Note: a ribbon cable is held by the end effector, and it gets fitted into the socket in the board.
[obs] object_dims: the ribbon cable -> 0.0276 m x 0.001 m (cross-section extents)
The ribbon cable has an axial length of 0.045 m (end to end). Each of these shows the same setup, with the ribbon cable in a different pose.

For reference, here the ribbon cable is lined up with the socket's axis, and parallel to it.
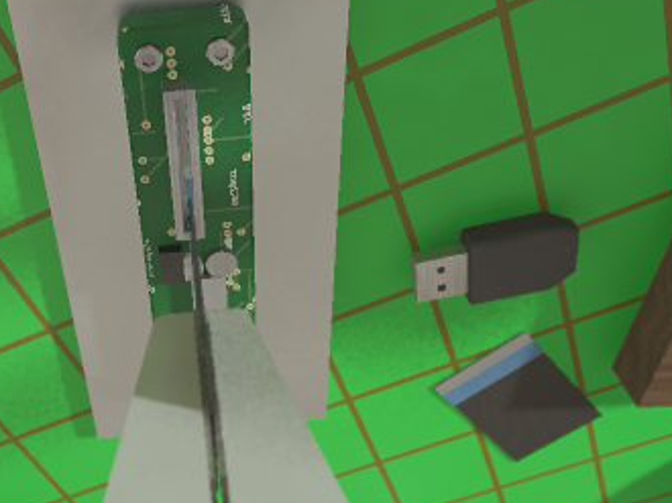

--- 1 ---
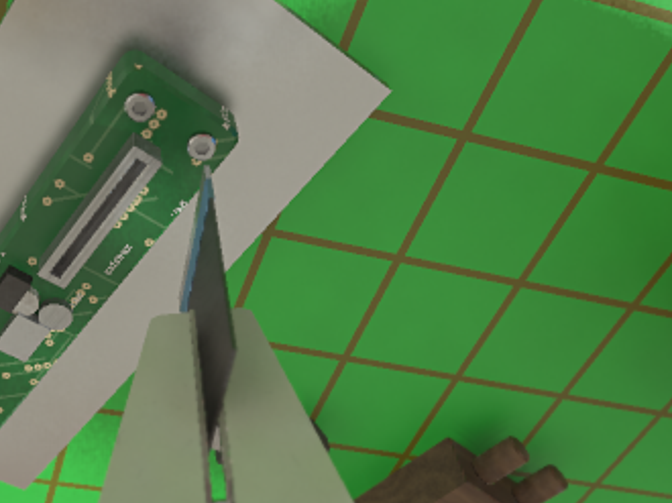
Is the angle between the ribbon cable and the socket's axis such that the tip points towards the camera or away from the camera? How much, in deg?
0°
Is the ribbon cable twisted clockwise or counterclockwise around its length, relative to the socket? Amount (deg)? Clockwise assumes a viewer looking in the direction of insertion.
counterclockwise, 27°
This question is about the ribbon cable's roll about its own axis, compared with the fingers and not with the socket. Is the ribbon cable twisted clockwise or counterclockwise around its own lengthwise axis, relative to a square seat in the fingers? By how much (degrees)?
clockwise, 13°
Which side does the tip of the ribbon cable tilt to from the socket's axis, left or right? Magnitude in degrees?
0°
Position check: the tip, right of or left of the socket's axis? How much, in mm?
right, 16.9 mm

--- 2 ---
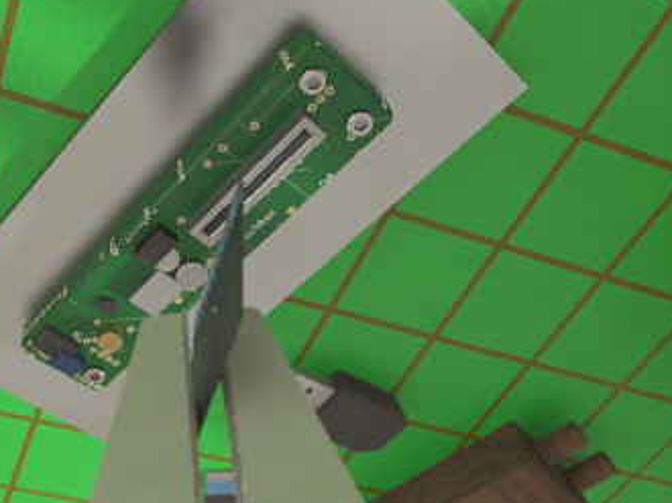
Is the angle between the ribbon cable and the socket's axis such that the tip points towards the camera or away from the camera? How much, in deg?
away, 10°
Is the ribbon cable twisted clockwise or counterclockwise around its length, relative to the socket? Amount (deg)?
counterclockwise, 26°
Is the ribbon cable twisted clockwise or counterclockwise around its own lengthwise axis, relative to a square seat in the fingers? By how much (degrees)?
clockwise, 20°
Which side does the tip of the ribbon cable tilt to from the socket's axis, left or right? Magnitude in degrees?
right, 5°
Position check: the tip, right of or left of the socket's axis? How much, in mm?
left, 8.8 mm
